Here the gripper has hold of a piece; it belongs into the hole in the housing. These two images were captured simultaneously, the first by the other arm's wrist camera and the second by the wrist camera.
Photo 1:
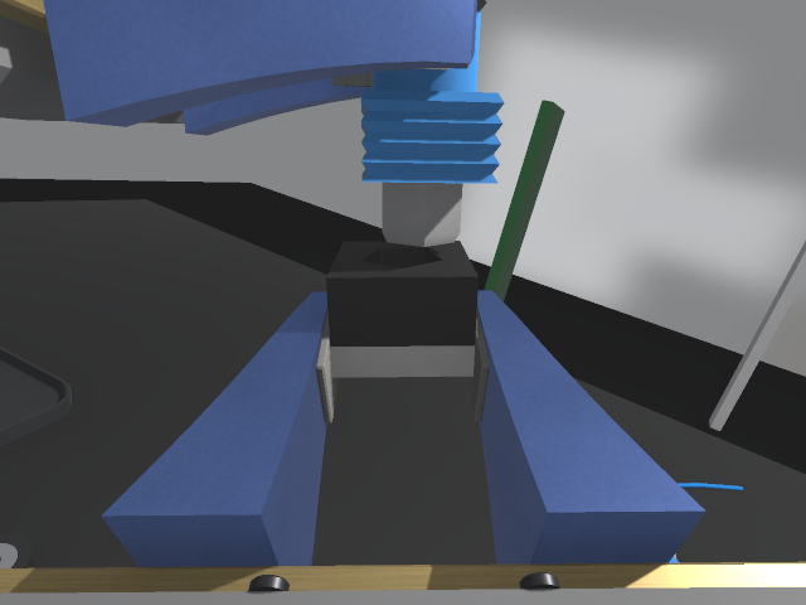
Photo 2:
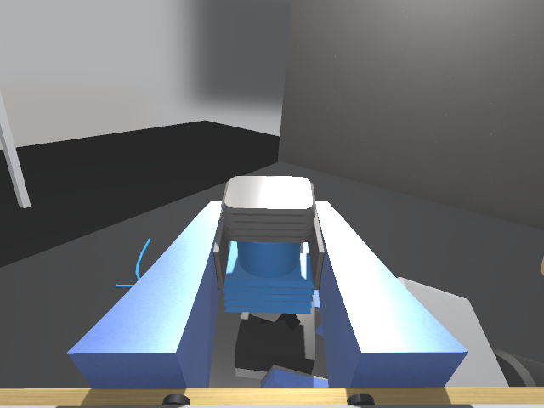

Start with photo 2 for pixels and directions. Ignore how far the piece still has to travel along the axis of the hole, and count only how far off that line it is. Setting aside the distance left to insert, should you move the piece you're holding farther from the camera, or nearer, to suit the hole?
Nearer
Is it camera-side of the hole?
No.
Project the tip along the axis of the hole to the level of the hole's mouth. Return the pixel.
(268,309)
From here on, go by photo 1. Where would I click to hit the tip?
(419,240)
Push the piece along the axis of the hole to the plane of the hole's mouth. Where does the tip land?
(419,251)
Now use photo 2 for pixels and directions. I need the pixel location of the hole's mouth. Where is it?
(278,319)
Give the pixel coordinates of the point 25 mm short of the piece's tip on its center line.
(269,268)
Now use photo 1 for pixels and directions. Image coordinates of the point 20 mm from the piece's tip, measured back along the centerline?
(421,157)
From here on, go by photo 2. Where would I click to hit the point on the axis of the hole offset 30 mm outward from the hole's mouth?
(283,276)
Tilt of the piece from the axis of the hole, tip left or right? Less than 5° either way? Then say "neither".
neither
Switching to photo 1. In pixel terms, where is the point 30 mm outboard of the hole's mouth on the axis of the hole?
(401,125)
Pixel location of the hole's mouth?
(402,256)
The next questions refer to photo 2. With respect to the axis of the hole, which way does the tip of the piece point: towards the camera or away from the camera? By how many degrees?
1° towards
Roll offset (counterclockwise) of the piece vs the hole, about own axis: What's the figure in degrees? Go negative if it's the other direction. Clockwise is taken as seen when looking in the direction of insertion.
4
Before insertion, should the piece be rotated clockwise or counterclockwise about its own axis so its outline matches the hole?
Clockwise
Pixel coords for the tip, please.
(268,305)
